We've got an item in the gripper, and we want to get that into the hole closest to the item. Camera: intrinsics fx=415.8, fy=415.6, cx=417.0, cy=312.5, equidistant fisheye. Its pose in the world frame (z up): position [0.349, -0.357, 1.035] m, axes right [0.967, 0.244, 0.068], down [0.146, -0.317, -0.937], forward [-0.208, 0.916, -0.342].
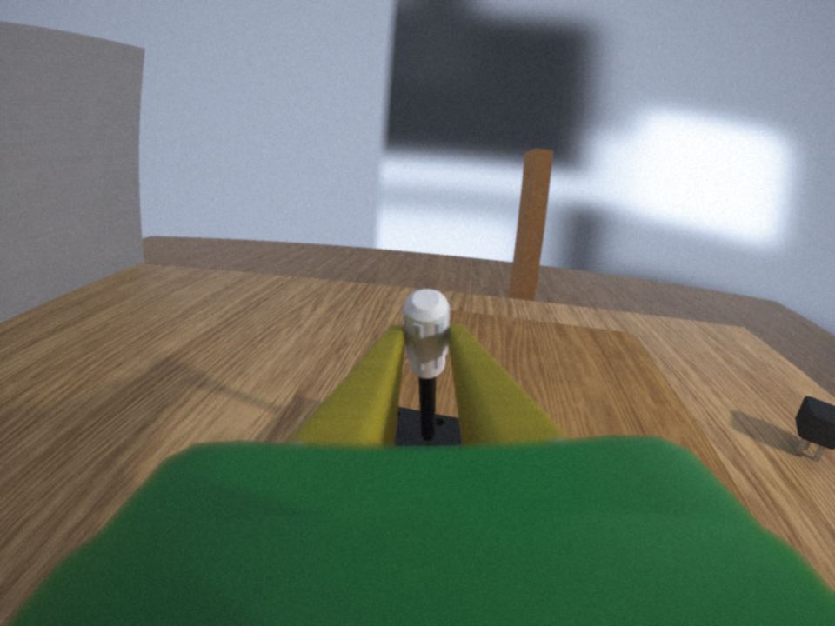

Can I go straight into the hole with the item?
Not yet. Swing the item's back end 2° to the right and 30° away from the viewer, pivoting on its tip. Twist it 15° clockwise, as seen from its back end. Move the item 1 mm to the right and 3 mm toward the viewer. Then slide it straight in.
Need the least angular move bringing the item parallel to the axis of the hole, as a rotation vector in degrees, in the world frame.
[-30, -2, 0]
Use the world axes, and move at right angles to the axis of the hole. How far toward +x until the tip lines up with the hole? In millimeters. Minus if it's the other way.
2
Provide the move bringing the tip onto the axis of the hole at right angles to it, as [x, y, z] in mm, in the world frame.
[1.5, -2.7, 0.0]
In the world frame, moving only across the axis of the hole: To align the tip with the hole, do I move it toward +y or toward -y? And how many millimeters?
3 mm -y
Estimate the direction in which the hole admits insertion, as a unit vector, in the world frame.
[0.00, 0.00, -1.00]
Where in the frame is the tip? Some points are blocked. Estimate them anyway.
[428, 435]
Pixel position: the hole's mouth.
[428, 448]
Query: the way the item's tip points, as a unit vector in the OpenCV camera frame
[0.03, 0.64, 0.77]
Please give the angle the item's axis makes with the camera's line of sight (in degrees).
23
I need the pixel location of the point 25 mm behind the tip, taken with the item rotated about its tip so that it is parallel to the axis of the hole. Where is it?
[431, 400]
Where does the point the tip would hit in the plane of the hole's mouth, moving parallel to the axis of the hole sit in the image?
[427, 445]
